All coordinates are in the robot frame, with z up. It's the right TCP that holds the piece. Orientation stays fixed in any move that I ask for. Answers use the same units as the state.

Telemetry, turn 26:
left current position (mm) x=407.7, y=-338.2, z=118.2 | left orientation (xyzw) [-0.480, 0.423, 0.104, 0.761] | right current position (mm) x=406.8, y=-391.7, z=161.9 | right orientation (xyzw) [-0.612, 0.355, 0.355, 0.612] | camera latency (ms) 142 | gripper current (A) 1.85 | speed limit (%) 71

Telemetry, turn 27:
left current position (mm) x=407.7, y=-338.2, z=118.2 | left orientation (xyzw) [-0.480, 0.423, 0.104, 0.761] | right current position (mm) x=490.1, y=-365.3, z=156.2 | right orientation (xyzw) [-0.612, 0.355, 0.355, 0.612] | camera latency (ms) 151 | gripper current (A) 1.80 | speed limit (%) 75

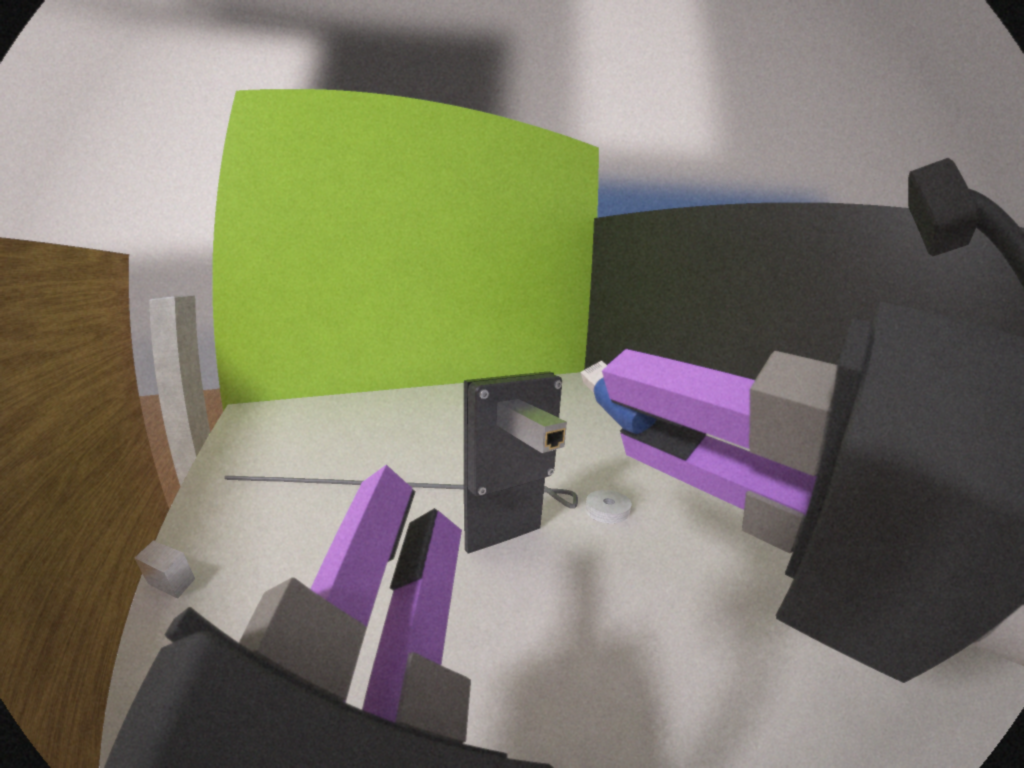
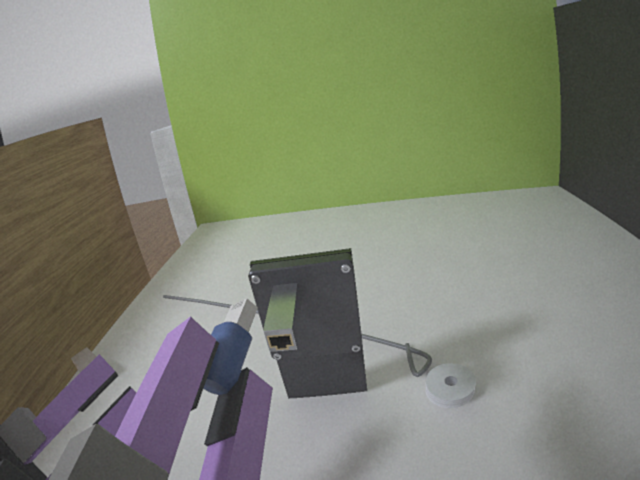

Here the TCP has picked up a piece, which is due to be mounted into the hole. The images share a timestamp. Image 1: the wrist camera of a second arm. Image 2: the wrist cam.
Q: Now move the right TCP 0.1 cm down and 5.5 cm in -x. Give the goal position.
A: x=435.1, y=-365.3, z=155.2

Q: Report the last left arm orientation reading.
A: [-0.480, 0.423, 0.104, 0.761]
